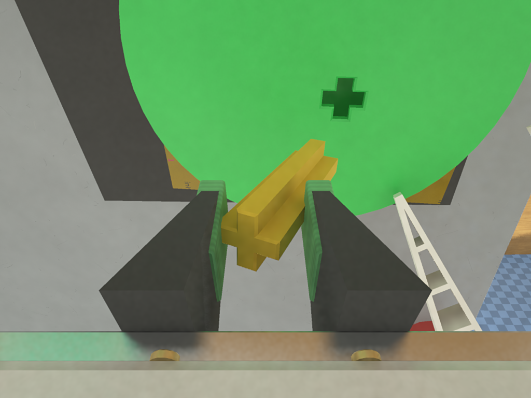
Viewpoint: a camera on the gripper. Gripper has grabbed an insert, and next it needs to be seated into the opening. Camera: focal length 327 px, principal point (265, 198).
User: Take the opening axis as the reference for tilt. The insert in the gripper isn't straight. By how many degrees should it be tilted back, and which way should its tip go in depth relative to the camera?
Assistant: 14°, tip toward the camera
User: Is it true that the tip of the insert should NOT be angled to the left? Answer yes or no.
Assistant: no
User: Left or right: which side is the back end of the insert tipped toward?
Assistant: Left
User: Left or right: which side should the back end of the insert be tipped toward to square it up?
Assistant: Right
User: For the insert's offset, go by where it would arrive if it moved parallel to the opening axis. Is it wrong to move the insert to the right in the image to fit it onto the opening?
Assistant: No
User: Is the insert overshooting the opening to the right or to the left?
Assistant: left
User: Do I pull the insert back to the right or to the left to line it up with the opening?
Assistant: right
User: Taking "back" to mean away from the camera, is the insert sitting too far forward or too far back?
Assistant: too far back
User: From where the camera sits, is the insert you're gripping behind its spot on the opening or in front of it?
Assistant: Behind
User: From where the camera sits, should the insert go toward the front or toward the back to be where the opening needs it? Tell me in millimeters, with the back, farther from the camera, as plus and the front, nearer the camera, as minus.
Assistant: -9.8 mm
